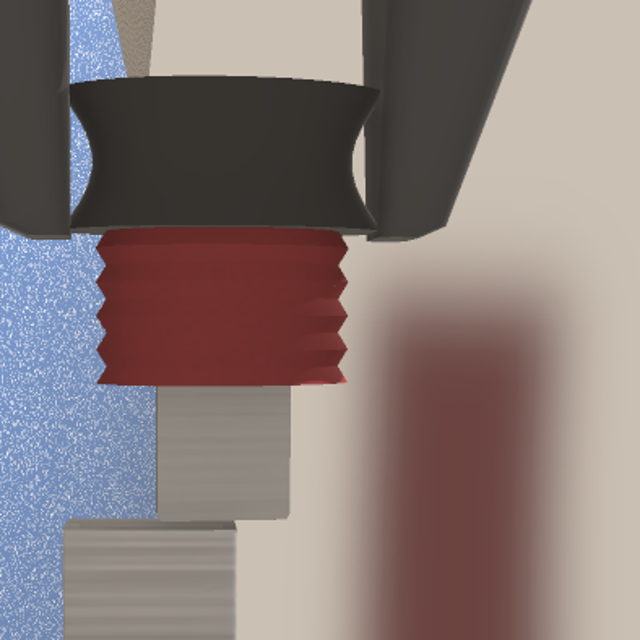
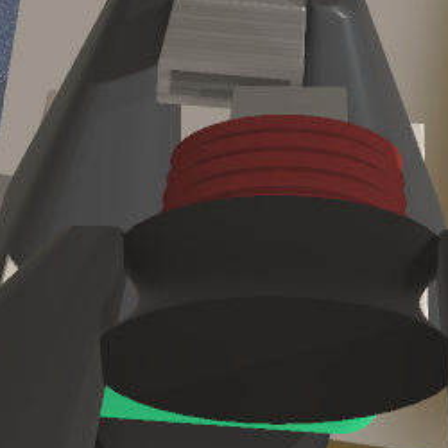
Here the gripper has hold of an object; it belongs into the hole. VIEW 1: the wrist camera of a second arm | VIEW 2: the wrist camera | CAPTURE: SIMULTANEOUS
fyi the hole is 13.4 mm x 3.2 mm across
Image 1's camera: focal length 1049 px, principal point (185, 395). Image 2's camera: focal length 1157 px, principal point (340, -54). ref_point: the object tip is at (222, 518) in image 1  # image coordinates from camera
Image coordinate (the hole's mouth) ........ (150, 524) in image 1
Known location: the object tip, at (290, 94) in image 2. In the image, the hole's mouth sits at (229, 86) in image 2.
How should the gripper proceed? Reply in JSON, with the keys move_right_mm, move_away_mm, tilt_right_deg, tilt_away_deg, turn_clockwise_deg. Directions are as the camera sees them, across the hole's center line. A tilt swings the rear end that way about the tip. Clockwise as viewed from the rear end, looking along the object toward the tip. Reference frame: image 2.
{"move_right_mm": -6.8, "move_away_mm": 0.1, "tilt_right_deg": 0, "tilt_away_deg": 0, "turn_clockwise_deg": 5}
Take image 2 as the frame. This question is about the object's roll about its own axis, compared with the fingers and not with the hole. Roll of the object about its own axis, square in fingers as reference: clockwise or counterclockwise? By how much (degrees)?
0.0 degrees
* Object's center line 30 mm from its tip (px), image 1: (223, 199)
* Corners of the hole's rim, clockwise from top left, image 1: (81, 521), (220, 520), (221, 527), (77, 527)
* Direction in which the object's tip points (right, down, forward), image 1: [0.00, 1.00, 0.07]
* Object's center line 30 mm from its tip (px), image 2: (280, 279)
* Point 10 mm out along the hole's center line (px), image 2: (222, 138)
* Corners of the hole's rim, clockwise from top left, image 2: (170, 69), (290, 80), (288, 103), (168, 93)
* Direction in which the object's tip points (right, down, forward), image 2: [-0.01, -0.43, 0.90]
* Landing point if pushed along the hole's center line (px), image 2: (290, 91)
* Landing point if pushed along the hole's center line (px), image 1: (222, 523)
